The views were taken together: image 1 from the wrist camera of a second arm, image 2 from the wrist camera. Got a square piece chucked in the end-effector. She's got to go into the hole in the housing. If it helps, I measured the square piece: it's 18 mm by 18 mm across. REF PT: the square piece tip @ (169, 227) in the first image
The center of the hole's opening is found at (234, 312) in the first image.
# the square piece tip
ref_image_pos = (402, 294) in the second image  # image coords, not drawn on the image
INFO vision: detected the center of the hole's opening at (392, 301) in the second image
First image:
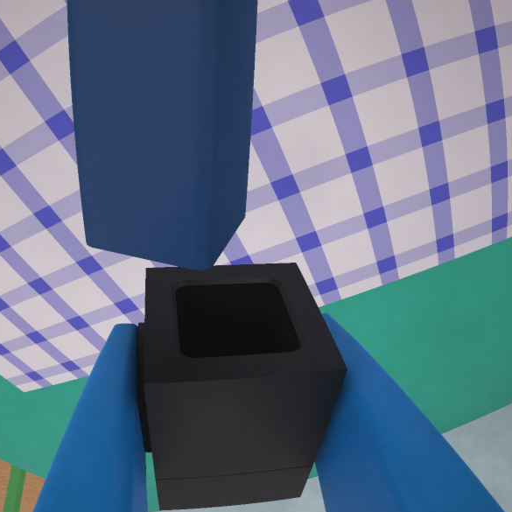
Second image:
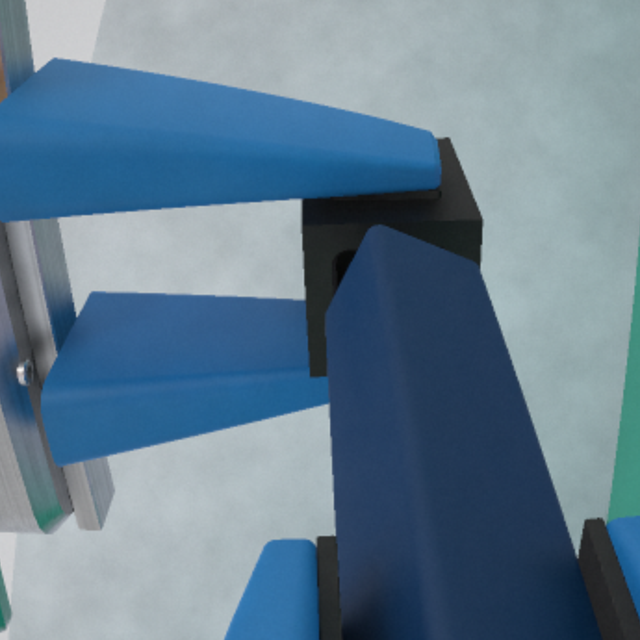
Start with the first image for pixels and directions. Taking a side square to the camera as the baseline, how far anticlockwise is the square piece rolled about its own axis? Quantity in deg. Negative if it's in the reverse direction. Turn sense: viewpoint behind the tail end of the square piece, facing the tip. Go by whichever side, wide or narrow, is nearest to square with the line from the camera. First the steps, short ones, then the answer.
Across its tip, its midline runs from (114, 216) to (230, 238)
Square to the camera, that would run from (105, 228) to (233, 225)
So it's rolled about 25° clockwise
=> -25
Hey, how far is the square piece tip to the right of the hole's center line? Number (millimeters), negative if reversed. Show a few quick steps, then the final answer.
Tip at (169, 227), hole at (234, 312)
Gap along the axis ≈ 15.8 mm
Pushed straight in, it lands at (171, 315)
Its miss has a component of 62.6 px to the left
Scale that way ≈ 6.23 px/mm
Offset = 62.6 / 6.23 = 10.0 mm
=> -10.0
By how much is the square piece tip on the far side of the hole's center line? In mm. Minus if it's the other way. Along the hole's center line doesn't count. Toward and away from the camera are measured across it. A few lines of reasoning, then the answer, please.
The first image: tip at (169, 227), hole at (234, 312)
The second image: tip at (402, 294), hole at (392, 301)
Let g be the gap along the axis, d the offset away from the first image's camera, and s the offset to the right in the first image
s ≈ -10.1 mm
In the first image it looks 11.2 mm out along the axis: 0.78 g + 0.62 d + 0.06 s = 11.2
In the second image it looks 1.5 mm across the axis (right is positive): 0.97 d - 0.25 s = 1.5
Solving: g = 16.0 mm, d = -1.1 mm
=> -1.1
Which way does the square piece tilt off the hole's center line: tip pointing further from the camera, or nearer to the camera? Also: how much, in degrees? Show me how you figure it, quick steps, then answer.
If it were straight, the square piece would be seen about 63° from end-on
It's seen about 63° from end-on
Its tail end leans 63 - 63 = 0°
=> 0°
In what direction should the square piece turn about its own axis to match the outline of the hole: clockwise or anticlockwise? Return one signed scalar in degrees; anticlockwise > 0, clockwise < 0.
+26
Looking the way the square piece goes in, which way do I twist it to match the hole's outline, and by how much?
Counterclockwise, 26°
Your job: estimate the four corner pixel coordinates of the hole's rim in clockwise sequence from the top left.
(174, 282), (276, 278), (304, 347), (180, 355)
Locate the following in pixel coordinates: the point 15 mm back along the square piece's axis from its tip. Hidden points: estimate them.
(168, 122)
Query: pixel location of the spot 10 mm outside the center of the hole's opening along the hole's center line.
(238, 260)
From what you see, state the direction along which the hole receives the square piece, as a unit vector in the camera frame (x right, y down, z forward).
[-0.02, 0.85, 0.53]
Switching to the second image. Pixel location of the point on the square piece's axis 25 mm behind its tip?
(420, 393)
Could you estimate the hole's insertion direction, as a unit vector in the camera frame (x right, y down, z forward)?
[-0.08, -0.56, 0.82]
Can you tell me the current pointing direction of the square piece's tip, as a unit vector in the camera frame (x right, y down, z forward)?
[-0.08, -0.56, 0.82]
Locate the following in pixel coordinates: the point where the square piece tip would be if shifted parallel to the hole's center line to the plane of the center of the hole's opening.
(393, 246)
